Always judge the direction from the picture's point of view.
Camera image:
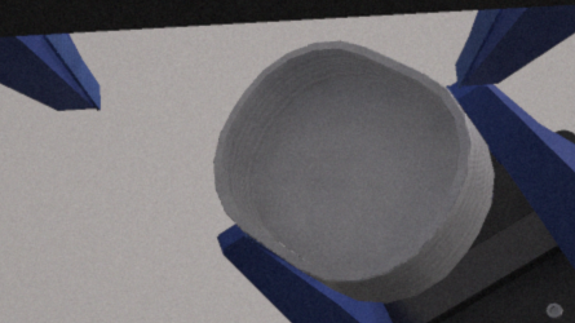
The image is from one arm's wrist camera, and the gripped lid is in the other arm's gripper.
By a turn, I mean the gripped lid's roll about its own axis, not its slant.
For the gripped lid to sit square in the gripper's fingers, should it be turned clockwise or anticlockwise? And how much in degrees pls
29 degrees clockwise
